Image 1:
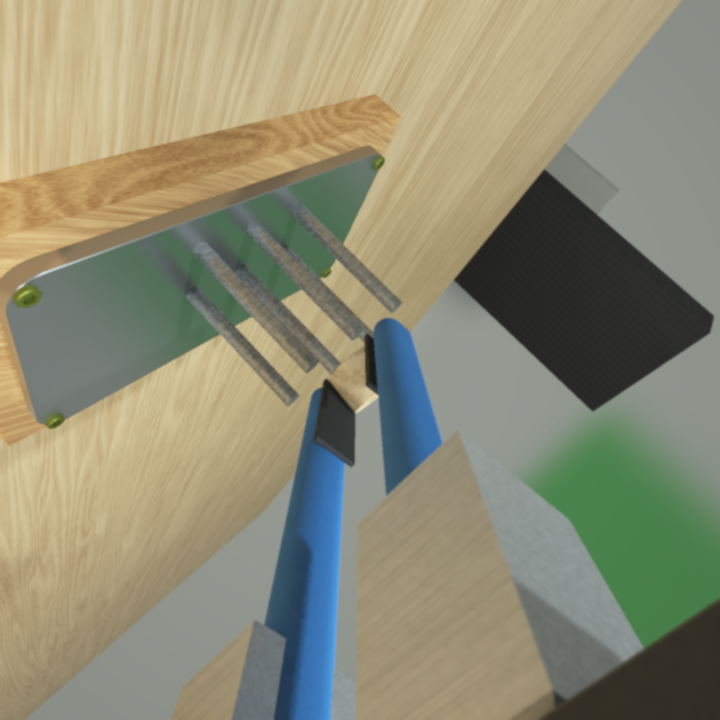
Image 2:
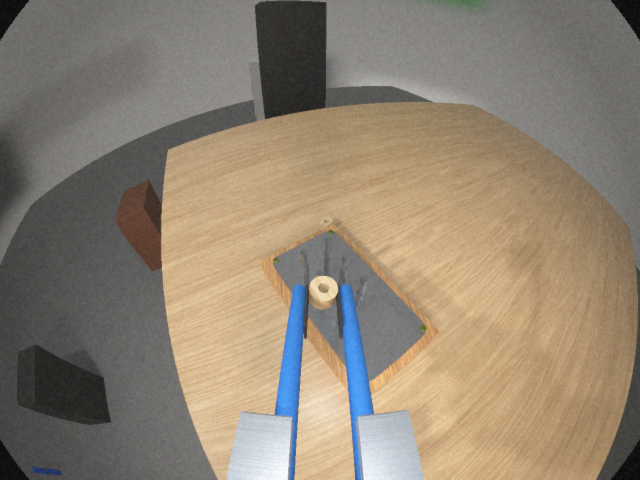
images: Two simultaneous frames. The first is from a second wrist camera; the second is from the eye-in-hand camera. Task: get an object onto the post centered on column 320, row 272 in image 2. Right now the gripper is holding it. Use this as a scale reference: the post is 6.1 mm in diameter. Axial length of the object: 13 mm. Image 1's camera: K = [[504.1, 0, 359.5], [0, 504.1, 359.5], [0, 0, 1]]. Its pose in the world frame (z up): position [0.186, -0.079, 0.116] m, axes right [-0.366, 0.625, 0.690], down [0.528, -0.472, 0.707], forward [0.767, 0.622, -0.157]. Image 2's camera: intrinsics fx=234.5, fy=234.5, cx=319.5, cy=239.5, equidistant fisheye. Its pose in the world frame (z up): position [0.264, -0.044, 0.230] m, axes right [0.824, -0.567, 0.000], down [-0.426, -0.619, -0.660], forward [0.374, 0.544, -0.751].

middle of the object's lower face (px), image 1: (350, 361)
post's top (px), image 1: (358, 334)
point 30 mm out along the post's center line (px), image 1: (417, 394)
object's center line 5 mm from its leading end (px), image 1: (361, 374)
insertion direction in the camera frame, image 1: [-0.69, -0.71, 0.16]
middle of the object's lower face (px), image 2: (321, 297)
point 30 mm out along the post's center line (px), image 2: (320, 247)
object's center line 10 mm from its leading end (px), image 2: (323, 290)
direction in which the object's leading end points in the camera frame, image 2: [-0.09, 0.65, 0.76]
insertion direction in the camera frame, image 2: [0.00, 0.66, 0.75]
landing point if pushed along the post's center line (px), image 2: (321, 303)
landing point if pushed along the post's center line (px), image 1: (330, 340)

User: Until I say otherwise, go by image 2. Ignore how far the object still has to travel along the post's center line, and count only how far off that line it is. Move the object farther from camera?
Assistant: Yes

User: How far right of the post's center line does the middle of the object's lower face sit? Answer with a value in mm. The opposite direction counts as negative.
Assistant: 1.0

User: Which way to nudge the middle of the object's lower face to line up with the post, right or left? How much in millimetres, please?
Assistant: left, 1.0 mm

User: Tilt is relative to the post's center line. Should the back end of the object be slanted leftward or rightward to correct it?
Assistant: It should be slanted leftward.

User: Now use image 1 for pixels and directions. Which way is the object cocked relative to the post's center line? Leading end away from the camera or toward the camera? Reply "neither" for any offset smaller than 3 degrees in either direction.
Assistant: neither
